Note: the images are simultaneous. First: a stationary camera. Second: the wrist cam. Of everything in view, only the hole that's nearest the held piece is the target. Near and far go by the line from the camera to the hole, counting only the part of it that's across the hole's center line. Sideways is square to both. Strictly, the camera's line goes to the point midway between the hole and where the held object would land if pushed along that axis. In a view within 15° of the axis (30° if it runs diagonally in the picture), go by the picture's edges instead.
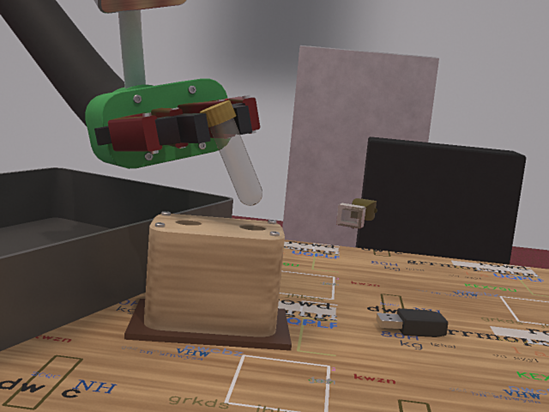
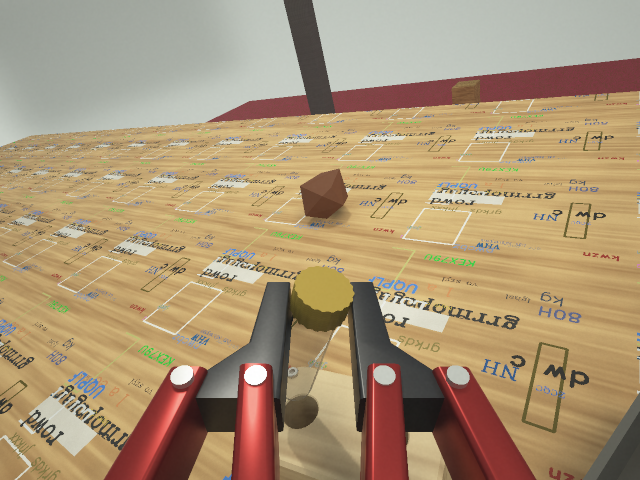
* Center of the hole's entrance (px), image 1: [252, 227]
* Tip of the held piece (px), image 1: [254, 204]
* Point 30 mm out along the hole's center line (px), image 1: [257, 169]
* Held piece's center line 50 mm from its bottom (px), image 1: [217, 112]
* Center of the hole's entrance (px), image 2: [300, 410]
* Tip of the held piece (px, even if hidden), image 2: [291, 389]
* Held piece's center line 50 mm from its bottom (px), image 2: [322, 295]
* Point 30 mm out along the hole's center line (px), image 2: [276, 354]
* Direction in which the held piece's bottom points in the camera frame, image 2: [-0.21, 0.74, 0.64]
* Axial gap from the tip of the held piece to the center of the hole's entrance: 1.2 cm
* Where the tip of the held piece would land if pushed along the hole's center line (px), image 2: [300, 410]
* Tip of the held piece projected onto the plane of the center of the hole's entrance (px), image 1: [252, 227]
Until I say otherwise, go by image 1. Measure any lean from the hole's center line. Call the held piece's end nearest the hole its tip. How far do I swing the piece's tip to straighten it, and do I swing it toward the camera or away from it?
3°, toward the camera
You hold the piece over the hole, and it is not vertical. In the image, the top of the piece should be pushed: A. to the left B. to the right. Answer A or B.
B
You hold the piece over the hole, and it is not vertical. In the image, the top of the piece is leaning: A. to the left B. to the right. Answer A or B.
A
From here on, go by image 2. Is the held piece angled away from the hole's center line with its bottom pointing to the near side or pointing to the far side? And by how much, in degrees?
Far side, 19°
